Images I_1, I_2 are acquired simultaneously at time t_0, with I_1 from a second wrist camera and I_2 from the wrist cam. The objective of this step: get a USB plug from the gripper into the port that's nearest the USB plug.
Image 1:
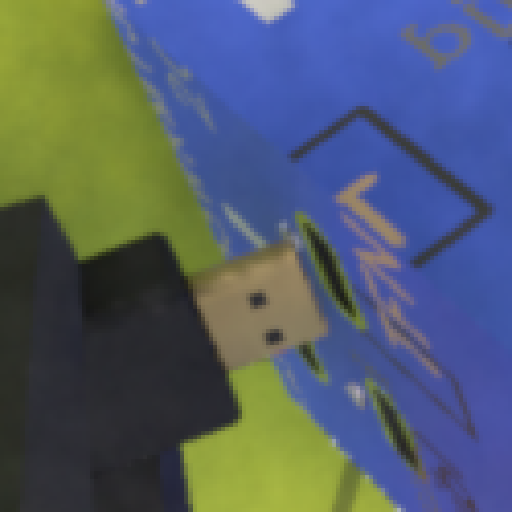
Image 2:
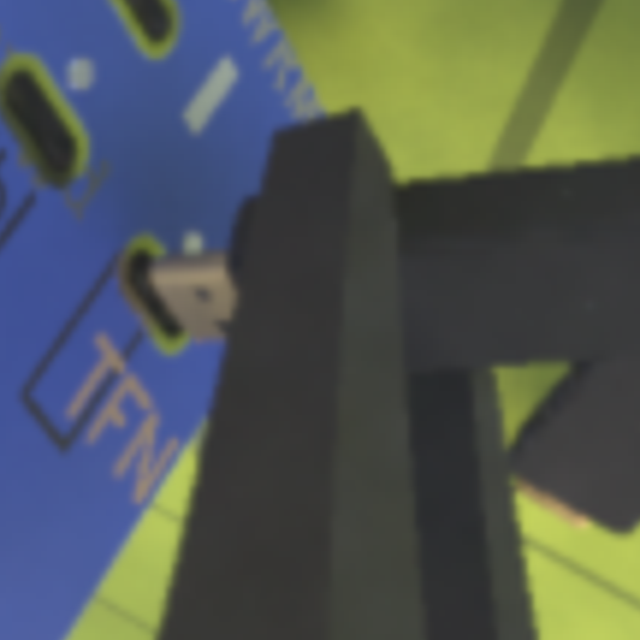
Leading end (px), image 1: x=311, y=285
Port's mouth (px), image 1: x=331, y=270
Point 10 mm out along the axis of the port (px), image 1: x=200, y=365
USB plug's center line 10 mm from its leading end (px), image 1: x=159, y=343
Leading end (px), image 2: x=174, y=299
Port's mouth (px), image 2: x=157, y=295
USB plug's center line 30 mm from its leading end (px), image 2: x=603, y=261
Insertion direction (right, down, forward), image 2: [-0.81, -0.12, 0.58]
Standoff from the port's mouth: 1.5 mm
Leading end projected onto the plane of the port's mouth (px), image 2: x=157, y=295
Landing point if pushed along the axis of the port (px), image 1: x=331, y=271
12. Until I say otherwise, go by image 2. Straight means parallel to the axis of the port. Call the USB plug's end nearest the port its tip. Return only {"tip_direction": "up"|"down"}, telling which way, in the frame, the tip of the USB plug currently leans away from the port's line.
{"tip_direction": "down"}
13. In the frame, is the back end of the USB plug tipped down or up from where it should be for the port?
up
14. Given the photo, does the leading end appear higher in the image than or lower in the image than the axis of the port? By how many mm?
0.0 mm
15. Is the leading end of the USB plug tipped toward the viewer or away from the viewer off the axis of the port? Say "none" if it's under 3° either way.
Toward
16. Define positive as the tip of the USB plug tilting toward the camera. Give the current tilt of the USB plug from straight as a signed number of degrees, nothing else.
11
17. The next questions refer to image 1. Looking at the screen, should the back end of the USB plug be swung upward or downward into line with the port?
downward
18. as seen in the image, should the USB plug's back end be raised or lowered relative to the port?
it should be lowered.
